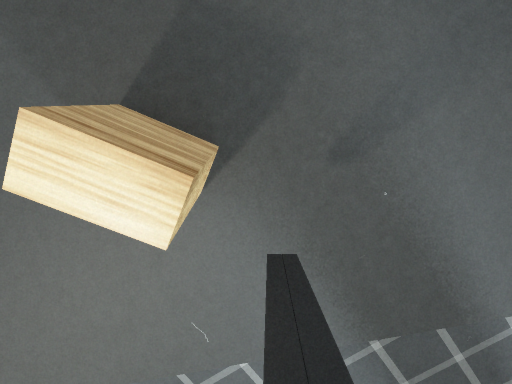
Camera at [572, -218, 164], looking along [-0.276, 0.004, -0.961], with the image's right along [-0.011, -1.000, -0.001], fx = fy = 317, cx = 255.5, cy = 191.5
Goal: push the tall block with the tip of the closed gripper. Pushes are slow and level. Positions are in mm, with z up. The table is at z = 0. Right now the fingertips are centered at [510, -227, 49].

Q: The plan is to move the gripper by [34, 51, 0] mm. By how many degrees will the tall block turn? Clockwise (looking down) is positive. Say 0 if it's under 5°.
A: 0

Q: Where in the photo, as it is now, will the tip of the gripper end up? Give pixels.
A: [146, 179]

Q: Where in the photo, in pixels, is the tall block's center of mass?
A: [137, 162]

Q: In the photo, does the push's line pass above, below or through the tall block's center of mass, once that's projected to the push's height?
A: Through it

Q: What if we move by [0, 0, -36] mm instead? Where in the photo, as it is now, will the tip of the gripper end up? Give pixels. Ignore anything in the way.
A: [276, 225]

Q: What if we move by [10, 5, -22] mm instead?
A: [267, 217]

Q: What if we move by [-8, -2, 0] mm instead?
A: [285, 278]

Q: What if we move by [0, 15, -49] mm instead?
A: [248, 217]
